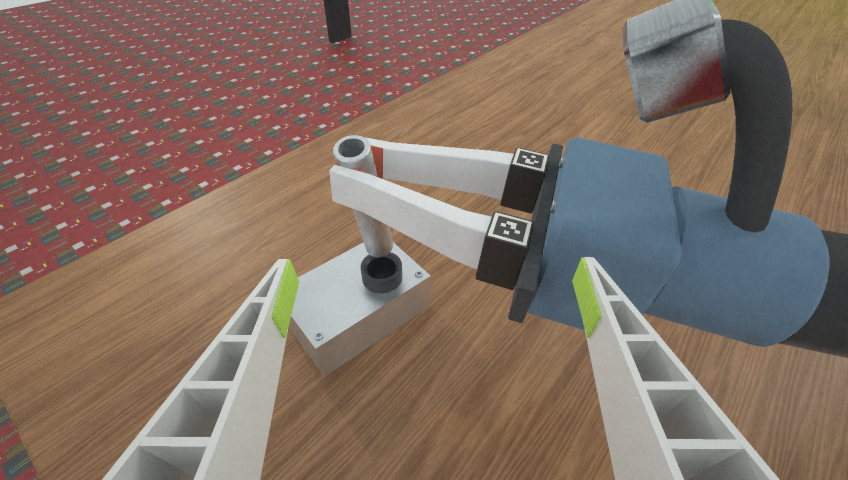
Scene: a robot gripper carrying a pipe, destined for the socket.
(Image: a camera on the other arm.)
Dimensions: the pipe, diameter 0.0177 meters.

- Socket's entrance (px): [381, 265]
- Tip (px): [379, 245]
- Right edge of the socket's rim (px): [396, 264]
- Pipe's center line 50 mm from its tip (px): [365, 195]
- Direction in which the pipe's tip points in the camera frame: [0.07, 0.55, 0.84]
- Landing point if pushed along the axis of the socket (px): [380, 256]

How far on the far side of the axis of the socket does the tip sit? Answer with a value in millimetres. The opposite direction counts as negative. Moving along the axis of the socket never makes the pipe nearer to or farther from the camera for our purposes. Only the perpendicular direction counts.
7.7

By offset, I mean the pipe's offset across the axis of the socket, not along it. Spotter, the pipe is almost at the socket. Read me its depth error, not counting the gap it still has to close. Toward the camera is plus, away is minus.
-7.7 mm

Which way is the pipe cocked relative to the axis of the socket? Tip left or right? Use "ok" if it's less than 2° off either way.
Right

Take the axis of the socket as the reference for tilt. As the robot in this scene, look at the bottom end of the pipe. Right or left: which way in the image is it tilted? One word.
right

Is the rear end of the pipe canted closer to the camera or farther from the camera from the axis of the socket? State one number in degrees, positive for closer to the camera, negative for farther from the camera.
12
